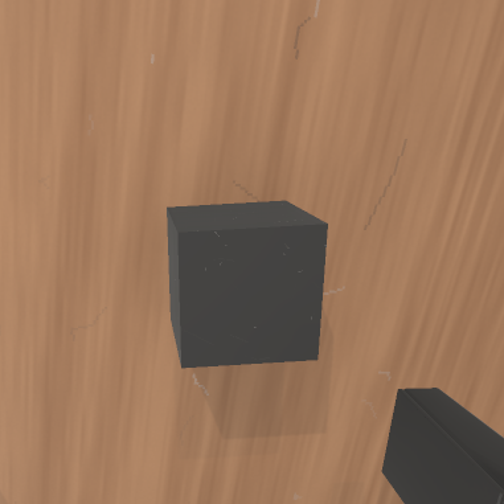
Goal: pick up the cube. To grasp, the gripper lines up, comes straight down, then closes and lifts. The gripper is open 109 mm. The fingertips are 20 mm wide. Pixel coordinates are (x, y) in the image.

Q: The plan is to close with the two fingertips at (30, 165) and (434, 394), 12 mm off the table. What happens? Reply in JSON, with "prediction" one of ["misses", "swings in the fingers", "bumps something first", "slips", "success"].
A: {"prediction": "success"}
